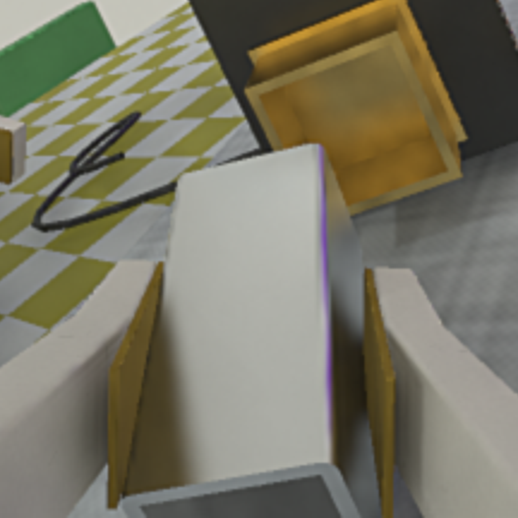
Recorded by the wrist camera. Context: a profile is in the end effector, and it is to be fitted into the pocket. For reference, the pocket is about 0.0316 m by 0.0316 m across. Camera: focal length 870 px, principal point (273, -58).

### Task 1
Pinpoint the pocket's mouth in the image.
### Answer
(352, 133)
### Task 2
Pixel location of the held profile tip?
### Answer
(271, 215)
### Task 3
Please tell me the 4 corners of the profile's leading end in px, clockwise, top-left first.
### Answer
(174, 176), (321, 141), (363, 252), (225, 281)
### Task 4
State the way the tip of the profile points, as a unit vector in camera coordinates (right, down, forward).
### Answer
[0.03, -0.45, 0.89]
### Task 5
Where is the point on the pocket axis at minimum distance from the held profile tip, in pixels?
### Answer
(347, 181)
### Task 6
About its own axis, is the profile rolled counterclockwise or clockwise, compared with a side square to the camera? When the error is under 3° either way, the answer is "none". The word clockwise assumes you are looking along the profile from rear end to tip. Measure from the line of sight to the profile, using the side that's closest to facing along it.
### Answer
Counterclockwise
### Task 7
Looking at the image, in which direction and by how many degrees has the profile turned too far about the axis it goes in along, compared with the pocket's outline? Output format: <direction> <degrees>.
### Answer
clockwise 8
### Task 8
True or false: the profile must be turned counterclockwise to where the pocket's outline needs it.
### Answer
True
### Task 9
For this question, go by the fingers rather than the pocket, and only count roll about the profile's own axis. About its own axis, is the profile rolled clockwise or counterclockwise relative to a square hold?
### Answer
Counterclockwise
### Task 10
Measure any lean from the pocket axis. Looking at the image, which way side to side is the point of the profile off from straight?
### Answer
Left
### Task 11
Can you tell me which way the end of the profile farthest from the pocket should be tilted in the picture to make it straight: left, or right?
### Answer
Left
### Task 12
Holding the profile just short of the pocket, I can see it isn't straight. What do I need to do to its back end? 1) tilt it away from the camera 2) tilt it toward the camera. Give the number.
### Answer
2
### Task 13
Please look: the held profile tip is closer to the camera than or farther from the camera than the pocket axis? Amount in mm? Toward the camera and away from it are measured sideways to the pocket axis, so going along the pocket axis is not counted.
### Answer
11 mm farther
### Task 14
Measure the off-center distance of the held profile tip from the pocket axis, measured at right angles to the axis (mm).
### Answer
17
